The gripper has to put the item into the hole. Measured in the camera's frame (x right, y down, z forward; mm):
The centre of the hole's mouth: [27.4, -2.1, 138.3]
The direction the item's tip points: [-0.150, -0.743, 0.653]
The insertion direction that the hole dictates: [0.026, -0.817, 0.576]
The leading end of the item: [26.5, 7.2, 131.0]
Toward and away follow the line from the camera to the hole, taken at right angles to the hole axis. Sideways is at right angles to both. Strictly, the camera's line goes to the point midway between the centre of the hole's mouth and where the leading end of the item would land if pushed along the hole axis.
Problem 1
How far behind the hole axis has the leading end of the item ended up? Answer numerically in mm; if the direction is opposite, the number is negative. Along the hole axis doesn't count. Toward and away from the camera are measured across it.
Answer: -1

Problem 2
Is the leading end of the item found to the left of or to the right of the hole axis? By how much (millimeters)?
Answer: 0 mm

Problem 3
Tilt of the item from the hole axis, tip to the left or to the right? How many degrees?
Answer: left, 11°

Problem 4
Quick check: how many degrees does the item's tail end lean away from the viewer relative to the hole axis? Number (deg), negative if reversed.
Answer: -4
